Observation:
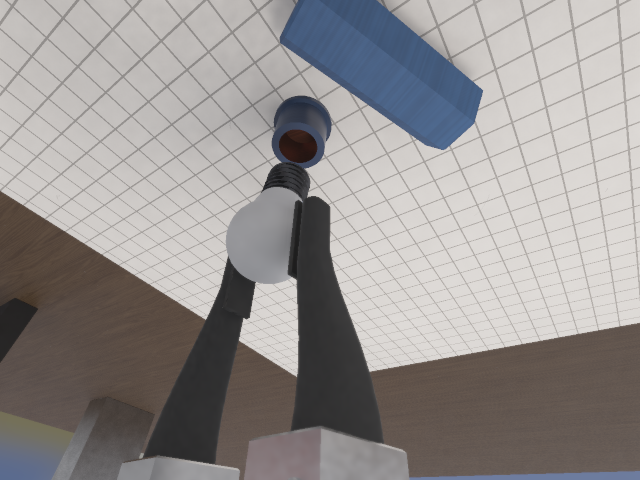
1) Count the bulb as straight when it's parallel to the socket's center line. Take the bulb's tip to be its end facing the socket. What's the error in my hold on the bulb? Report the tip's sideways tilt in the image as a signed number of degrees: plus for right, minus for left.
3°

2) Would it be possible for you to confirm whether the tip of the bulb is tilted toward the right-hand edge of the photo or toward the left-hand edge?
It is tilted toward the right-hand edge.

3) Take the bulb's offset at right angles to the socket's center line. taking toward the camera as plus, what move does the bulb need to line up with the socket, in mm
-4 mm

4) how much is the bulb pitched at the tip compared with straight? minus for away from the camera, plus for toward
-3°

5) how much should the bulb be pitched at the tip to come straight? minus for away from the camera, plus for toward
+3°
